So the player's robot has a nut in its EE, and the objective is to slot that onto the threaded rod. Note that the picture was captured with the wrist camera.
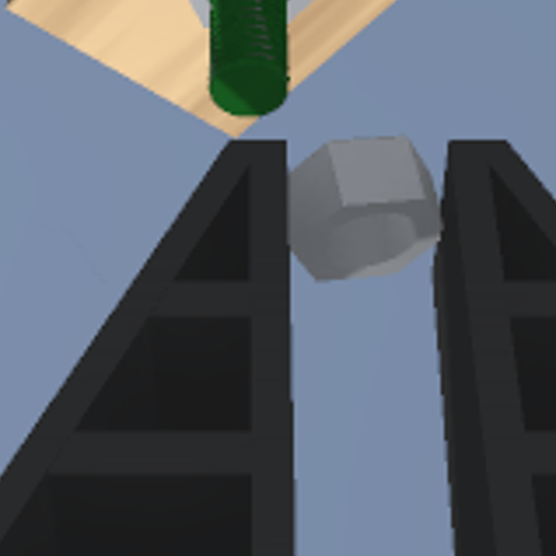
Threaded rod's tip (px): [249, 91]
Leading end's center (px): [352, 175]
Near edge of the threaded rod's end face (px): [247, 62]
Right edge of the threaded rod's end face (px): [289, 89]
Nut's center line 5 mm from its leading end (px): [369, 239]
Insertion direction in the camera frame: [0.00, -0.59, 0.81]
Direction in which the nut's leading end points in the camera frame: [-0.19, -0.72, 0.67]
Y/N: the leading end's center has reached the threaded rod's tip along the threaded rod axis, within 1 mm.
No
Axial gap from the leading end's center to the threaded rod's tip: 0.0081 m
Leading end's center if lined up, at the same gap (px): [249, 176]
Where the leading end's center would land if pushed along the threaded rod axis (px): [346, 89]
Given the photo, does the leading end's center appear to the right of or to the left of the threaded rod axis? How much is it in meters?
Right, 0.0070 m
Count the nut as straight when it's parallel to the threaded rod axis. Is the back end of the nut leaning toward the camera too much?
No
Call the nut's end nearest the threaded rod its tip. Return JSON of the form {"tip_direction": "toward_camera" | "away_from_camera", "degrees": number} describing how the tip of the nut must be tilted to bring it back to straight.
{"tip_direction": "away_from_camera", "degrees": 11}
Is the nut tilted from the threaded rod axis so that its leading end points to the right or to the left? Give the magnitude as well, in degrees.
Left, 10°
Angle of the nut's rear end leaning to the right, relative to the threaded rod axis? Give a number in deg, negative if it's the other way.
10
